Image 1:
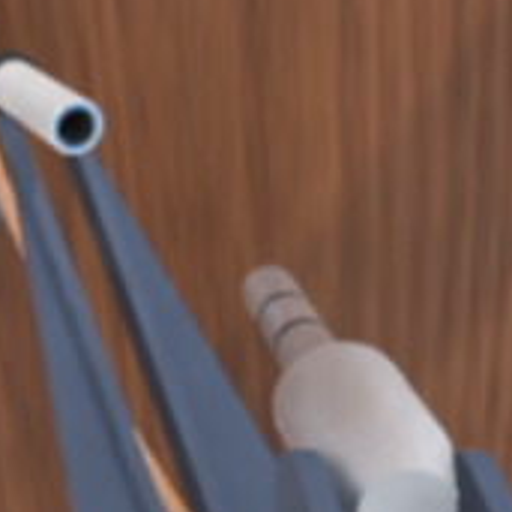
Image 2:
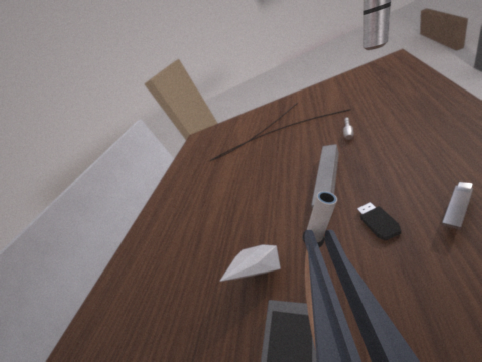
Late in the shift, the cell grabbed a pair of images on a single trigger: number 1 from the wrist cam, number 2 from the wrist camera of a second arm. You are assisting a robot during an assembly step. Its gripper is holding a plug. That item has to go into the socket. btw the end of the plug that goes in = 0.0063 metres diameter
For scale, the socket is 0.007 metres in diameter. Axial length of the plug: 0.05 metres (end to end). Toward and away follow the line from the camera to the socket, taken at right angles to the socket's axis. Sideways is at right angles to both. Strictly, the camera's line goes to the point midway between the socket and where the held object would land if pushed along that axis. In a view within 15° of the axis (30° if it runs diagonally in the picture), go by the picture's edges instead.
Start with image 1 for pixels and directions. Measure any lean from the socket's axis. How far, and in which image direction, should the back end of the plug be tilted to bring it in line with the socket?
17° to the right
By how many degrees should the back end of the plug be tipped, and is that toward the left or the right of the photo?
17°, toward the right.
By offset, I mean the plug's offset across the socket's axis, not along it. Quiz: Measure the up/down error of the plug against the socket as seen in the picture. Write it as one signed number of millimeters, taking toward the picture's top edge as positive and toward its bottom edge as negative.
-4 mm
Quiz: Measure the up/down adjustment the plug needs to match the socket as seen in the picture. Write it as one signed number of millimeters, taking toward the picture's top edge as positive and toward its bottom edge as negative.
+4 mm
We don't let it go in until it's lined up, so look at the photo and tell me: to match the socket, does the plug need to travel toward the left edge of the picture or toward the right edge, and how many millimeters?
Toward the right edge, 1 mm
